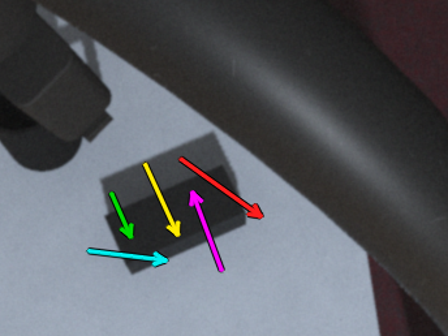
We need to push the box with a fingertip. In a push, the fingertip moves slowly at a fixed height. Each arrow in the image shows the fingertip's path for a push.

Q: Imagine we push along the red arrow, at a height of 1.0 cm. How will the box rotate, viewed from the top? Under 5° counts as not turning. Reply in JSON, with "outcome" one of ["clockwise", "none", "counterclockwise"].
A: {"outcome": "clockwise"}
